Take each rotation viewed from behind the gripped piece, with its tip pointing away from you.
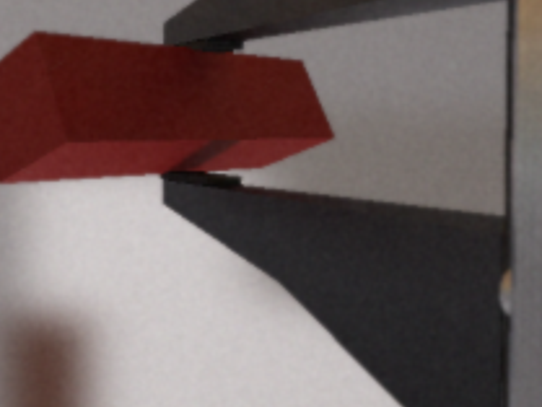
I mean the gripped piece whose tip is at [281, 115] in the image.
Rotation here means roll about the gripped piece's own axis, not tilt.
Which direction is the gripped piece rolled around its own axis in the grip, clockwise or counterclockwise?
counterclockwise

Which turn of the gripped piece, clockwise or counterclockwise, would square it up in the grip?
clockwise
